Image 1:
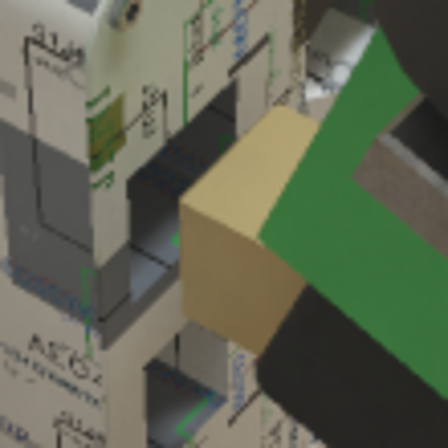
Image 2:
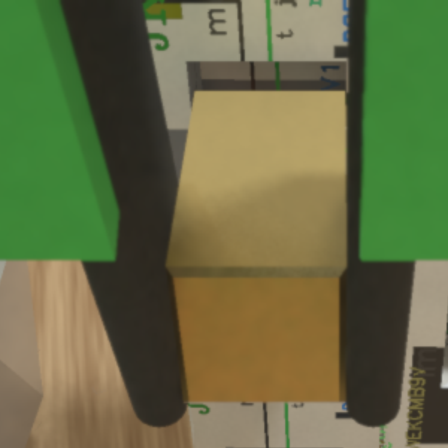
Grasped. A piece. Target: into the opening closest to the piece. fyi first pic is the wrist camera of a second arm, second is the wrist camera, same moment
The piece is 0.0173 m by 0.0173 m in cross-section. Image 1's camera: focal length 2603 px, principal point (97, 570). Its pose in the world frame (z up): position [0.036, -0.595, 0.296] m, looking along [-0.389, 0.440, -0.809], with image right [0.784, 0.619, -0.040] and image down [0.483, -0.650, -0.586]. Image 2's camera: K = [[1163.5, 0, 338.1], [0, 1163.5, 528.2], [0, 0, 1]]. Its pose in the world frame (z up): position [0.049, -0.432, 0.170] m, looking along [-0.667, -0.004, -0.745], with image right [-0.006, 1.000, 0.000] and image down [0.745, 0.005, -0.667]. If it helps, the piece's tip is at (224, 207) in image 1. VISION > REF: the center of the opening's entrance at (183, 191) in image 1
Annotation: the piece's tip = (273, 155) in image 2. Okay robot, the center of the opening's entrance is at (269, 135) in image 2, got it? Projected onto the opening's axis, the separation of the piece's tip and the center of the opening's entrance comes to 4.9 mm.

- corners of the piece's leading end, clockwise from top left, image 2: (202, 93), (338, 93), (338, 212), (213, 212)
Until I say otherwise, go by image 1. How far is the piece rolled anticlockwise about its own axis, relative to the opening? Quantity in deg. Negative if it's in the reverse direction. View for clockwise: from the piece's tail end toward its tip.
0.0
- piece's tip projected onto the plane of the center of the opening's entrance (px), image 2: (275, 134)
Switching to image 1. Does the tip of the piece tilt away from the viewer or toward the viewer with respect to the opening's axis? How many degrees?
0.2° toward
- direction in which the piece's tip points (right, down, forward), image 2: [0.00, -0.74, 0.67]
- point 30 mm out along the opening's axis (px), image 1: (418, 317)
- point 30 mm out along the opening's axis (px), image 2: (256, 280)
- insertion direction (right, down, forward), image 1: [-0.78, -0.48, 0.39]
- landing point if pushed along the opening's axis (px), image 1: (187, 187)
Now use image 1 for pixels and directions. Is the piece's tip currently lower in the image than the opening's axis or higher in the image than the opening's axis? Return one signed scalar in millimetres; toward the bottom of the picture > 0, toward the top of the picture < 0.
-1
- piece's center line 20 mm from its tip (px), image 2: (266, 252)
